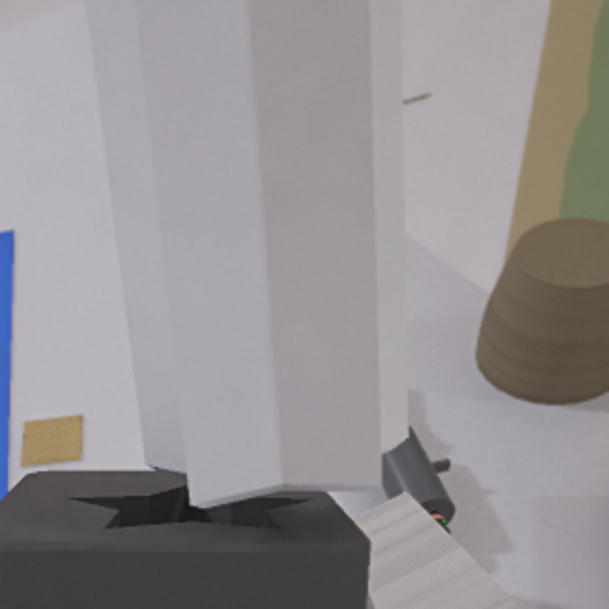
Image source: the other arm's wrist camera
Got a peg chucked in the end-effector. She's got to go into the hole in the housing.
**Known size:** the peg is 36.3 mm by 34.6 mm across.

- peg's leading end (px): (278, 471)
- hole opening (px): (191, 506)
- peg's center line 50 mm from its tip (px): (247, 37)
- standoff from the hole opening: 7 mm
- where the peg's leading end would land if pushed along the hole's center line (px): (276, 521)
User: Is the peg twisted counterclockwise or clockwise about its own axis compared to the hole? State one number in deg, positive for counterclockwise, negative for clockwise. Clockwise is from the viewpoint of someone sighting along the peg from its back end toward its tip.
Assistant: -2.6
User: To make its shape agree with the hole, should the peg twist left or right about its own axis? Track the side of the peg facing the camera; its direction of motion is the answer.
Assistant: right
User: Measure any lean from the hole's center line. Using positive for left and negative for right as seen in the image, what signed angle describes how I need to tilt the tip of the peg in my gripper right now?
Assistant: 6.5°
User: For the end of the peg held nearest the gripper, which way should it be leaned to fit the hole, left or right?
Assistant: right
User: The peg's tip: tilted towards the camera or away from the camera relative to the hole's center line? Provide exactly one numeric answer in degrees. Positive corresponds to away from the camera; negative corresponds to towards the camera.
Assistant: 6.6
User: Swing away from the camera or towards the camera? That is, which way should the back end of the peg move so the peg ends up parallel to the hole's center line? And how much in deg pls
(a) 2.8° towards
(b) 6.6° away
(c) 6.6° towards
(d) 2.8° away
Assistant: b
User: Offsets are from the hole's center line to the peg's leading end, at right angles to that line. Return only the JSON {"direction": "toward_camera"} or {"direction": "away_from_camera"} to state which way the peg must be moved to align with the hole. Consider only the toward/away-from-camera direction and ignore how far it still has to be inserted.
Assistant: {"direction": "away_from_camera"}
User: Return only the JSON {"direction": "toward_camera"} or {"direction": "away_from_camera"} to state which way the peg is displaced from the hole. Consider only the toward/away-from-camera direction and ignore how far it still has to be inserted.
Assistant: {"direction": "toward_camera"}
